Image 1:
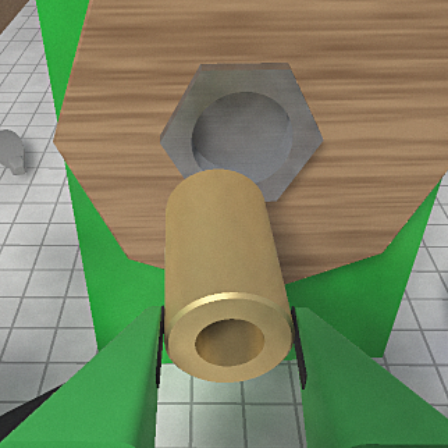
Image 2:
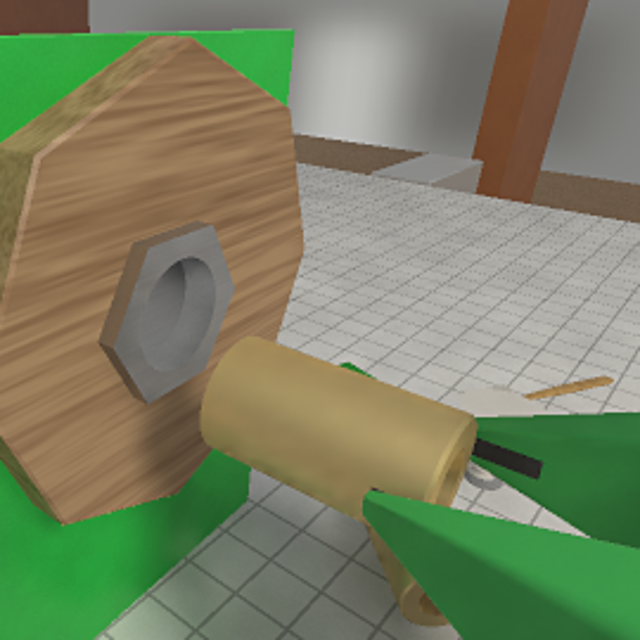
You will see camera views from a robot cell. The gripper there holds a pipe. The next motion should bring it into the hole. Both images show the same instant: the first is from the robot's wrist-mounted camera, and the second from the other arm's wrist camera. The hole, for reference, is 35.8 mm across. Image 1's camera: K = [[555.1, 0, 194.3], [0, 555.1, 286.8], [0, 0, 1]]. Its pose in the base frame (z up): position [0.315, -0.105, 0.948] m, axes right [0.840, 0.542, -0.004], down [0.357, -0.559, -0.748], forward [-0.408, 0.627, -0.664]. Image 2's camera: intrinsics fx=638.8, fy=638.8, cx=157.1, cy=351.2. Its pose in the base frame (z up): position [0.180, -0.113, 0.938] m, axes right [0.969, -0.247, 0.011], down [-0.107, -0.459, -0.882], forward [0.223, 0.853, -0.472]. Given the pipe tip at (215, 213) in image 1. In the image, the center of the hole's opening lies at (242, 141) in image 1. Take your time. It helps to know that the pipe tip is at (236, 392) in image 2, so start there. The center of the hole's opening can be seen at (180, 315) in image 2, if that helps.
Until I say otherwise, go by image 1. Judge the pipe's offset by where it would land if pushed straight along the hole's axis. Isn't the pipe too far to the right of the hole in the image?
No
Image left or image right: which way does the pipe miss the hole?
Image left
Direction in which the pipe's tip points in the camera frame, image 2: [-0.75, -0.32, 0.57]
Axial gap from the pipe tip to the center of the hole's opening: 29.0 mm
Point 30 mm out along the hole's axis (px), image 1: (251, 186)
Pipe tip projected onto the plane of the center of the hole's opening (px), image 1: (210, 168)
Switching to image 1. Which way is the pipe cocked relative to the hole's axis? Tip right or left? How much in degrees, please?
0°
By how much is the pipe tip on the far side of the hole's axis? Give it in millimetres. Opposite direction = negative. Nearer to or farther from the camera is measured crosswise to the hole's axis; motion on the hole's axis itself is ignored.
+8.4
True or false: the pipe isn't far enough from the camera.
False
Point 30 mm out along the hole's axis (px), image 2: (264, 346)
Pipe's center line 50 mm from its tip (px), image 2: (417, 470)
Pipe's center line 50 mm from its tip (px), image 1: (227, 323)
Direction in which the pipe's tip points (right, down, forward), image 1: [-0.03, -0.66, 0.75]
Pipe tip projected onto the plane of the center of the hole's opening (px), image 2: (156, 358)
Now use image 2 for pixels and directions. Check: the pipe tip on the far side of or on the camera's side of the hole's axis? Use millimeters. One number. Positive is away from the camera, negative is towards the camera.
-3.3
